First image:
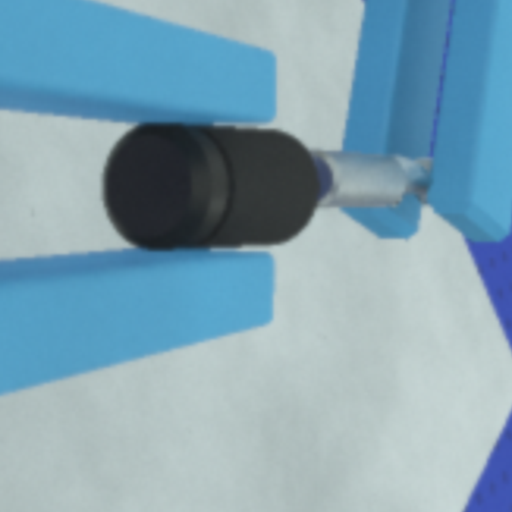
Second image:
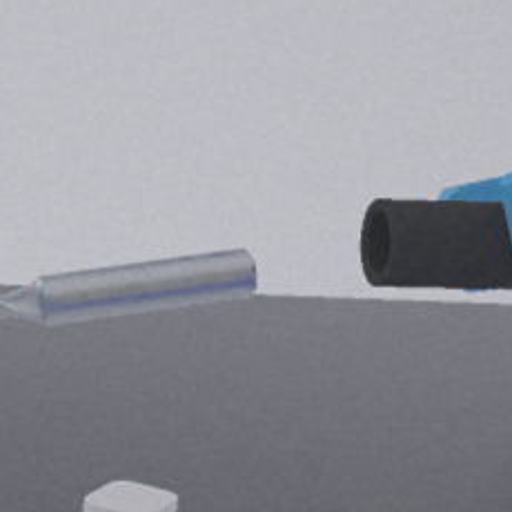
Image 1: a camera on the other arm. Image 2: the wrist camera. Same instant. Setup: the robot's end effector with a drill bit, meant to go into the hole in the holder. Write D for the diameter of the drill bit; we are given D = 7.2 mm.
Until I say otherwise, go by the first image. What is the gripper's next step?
Swing the drill bit's rear end 9 degrees closer to the camera, pivoting on its leading end. Move the drill bit 1 mm down in the image and 5 mm closer to the camera. Then guide it straight in.

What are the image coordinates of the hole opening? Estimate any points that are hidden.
[268, 187]

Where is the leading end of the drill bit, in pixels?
[310, 178]

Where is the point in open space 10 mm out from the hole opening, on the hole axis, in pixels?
[310, 187]

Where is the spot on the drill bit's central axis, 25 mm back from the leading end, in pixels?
[370, 180]

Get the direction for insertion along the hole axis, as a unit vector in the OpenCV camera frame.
[-0.43, -0.03, -0.90]

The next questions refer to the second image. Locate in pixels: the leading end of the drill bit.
[250, 271]

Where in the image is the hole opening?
[376, 242]

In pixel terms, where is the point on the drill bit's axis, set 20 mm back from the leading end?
[115, 290]

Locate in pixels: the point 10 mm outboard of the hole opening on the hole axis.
[310, 240]

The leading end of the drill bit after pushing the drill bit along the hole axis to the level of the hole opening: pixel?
[379, 274]

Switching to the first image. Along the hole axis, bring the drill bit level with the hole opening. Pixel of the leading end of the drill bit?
[231, 177]

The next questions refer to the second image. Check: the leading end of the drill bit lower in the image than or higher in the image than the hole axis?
Lower

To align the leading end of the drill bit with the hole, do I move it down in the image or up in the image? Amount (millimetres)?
5 mm up

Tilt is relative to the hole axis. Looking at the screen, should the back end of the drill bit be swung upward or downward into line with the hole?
upward

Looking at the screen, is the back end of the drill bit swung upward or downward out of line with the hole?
downward
